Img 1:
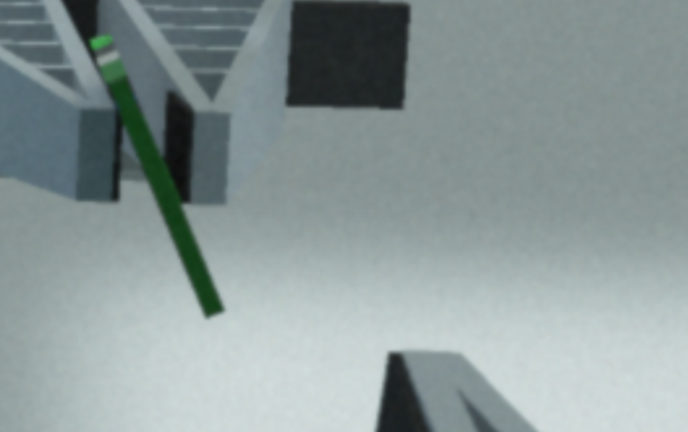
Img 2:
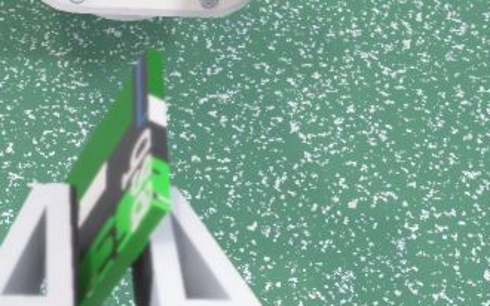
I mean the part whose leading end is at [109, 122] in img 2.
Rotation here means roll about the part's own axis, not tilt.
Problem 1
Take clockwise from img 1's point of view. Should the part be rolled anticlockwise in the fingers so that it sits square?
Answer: no
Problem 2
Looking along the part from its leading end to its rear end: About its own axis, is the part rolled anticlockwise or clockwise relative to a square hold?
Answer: anticlockwise
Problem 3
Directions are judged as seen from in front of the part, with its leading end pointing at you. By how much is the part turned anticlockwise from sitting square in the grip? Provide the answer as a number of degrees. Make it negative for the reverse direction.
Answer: 25.0
